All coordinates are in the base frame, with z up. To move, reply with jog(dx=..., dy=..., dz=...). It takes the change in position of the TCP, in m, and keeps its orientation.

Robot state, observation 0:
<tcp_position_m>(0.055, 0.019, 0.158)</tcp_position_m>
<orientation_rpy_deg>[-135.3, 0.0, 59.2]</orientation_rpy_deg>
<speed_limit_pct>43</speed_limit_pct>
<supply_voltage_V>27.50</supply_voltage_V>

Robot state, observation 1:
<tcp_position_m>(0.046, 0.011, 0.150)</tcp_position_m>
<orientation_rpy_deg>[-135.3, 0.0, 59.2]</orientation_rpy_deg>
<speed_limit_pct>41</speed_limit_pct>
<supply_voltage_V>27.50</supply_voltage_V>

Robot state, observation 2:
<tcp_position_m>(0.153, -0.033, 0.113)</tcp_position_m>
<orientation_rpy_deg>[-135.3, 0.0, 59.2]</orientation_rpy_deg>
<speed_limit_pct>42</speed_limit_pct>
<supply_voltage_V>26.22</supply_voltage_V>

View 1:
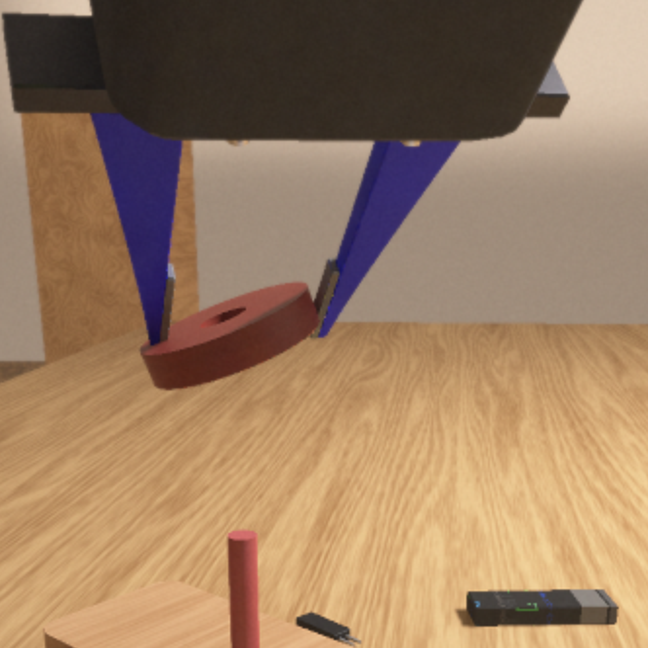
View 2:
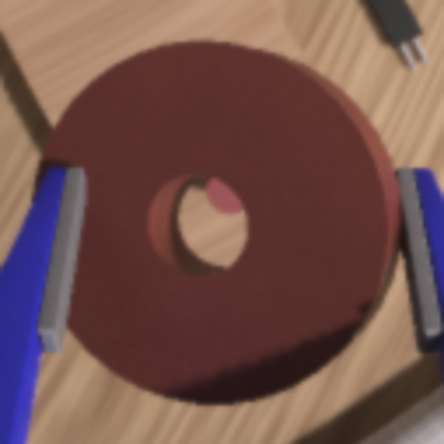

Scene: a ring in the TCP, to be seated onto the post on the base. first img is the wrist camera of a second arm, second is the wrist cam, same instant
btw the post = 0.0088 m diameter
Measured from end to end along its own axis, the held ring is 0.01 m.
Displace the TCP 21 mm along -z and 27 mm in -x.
jog(dx=-0.027, dy=0.000, dz=-0.021)
